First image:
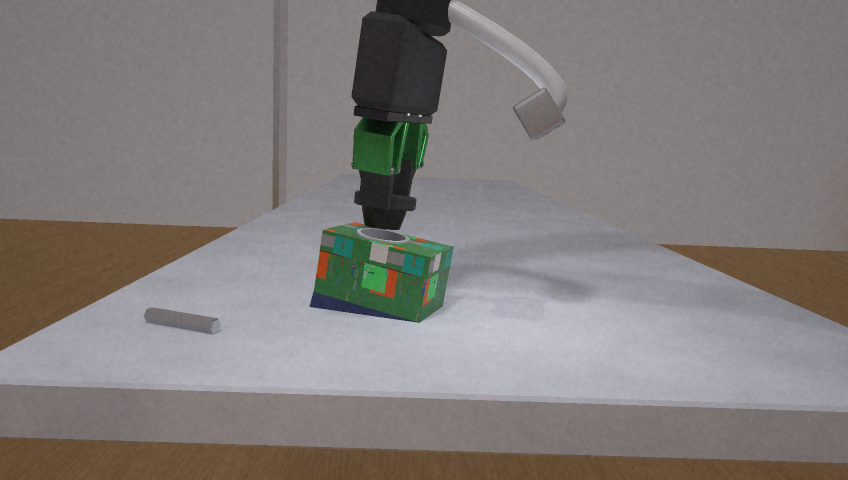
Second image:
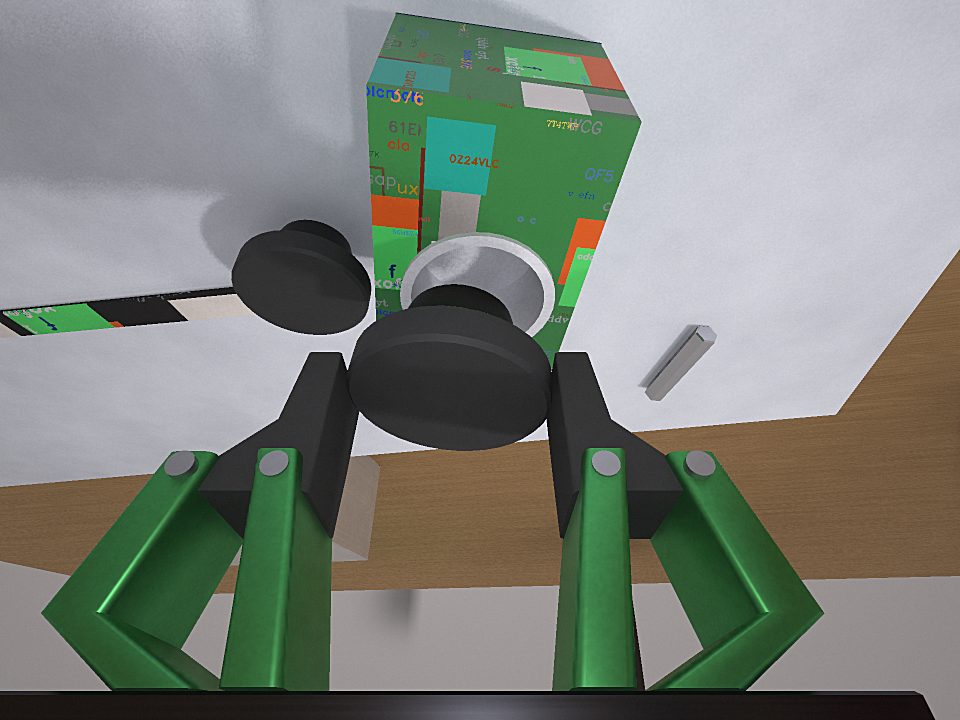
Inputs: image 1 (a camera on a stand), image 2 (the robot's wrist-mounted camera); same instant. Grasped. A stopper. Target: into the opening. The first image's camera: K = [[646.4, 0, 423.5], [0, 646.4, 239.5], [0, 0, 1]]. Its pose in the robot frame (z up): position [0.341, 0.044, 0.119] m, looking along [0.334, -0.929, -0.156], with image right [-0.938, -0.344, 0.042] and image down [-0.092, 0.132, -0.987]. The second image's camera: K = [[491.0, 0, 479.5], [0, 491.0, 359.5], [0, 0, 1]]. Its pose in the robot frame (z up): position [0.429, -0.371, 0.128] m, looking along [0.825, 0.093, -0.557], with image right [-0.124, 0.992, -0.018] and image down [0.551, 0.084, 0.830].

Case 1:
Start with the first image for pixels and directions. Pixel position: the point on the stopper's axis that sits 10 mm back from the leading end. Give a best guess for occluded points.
(383, 213)
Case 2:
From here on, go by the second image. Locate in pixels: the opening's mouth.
(477, 301)
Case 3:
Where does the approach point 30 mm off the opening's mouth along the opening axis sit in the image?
(477, 402)
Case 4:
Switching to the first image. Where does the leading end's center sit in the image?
(382, 227)
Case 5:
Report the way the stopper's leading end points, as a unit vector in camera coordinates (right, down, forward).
[-0.12, 0.99, 0.11]
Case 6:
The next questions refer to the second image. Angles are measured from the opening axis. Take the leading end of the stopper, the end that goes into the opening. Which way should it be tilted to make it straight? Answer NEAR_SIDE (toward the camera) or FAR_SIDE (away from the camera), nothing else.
FAR_SIDE
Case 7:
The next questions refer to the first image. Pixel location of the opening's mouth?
(383, 234)
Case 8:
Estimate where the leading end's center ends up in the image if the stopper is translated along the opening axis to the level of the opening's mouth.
(381, 233)
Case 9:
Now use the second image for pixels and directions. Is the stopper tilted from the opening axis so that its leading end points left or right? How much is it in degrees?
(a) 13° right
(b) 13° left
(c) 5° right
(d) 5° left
c
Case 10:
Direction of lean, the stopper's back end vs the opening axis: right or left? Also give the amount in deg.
left, 5°
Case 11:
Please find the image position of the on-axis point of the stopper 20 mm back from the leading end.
(449, 392)
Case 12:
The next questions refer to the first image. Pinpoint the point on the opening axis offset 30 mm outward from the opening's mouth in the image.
(390, 192)
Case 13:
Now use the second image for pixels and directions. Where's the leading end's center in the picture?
(459, 322)
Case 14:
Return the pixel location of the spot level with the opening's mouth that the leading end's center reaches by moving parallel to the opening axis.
(460, 310)
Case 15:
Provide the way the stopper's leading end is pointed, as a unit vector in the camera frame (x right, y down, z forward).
[0.08, -0.79, 0.61]
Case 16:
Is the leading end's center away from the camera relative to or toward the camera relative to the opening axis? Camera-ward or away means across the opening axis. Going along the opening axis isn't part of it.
away
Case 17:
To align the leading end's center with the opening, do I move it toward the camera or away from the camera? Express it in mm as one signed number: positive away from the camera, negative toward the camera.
-3.0
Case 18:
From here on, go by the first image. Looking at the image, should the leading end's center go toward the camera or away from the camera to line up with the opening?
toward
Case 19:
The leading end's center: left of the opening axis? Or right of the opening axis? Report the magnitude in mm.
left, 1.6 mm
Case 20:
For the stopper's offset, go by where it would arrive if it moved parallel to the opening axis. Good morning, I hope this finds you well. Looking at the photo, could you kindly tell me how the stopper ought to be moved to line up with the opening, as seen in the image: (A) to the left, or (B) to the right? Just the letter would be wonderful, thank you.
B
